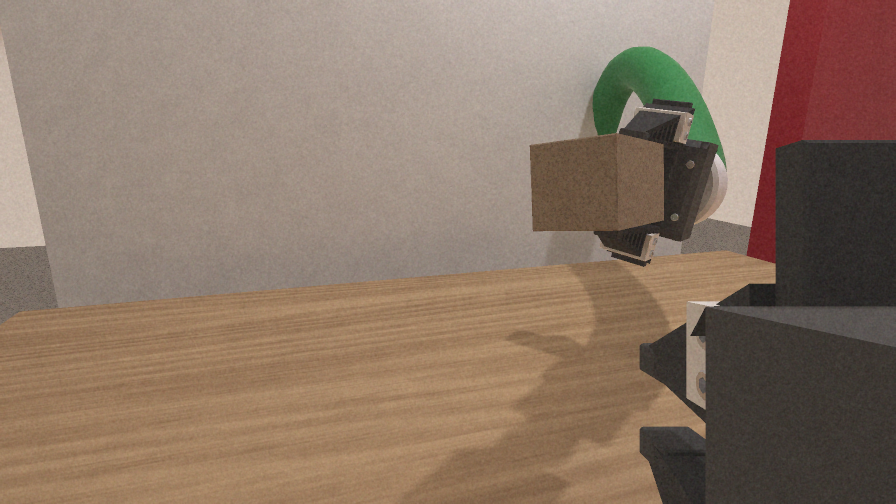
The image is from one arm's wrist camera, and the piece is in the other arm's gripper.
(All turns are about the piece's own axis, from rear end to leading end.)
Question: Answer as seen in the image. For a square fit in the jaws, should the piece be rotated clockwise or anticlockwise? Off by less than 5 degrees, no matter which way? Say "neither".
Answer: clockwise
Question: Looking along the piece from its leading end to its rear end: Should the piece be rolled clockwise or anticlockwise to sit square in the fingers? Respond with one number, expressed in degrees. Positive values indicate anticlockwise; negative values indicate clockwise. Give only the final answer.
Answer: -16
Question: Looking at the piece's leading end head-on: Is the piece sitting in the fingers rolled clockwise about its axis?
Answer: no
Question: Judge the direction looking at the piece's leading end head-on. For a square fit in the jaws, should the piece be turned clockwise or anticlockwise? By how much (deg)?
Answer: 16 degrees clockwise
